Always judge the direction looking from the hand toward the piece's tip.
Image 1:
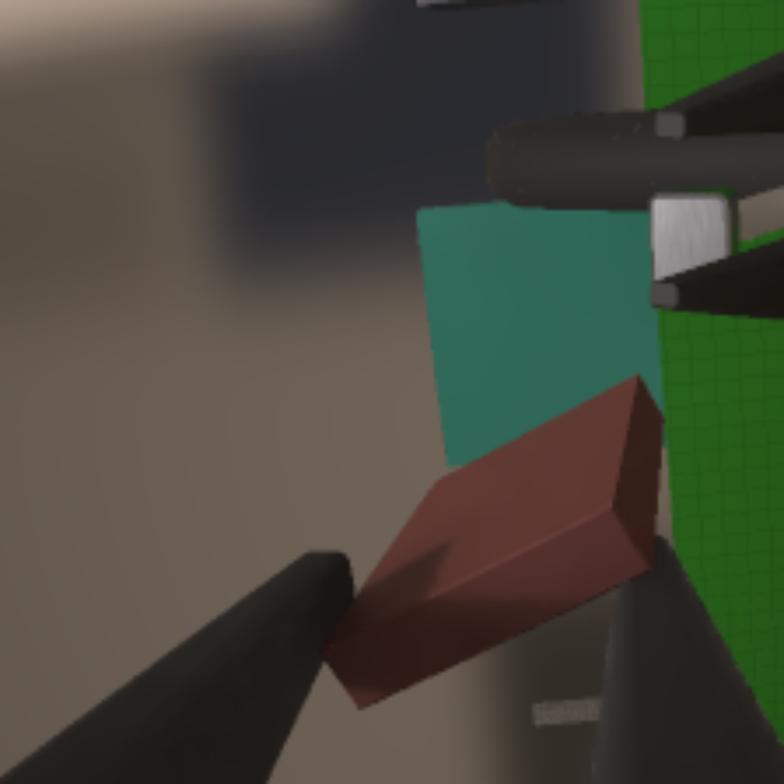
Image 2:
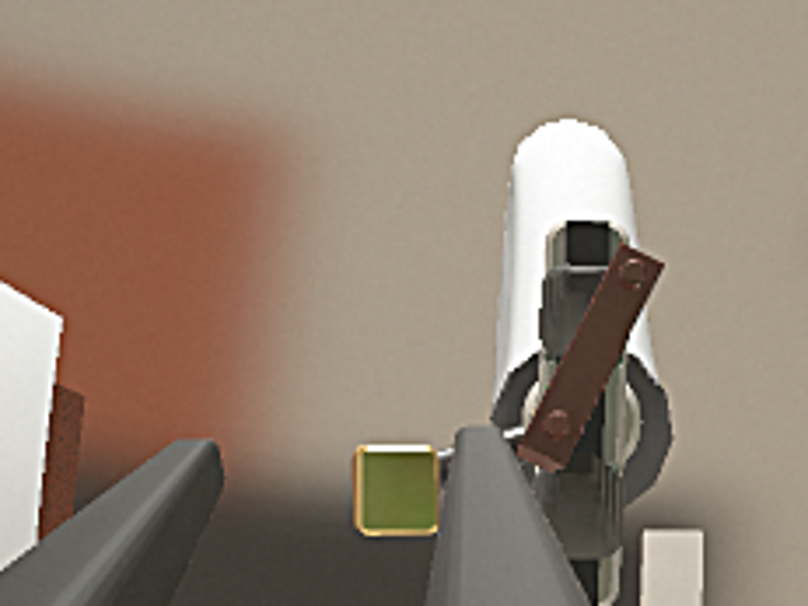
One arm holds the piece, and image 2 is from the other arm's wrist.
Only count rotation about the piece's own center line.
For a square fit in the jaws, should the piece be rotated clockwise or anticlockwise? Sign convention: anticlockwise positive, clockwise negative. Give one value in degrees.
-24
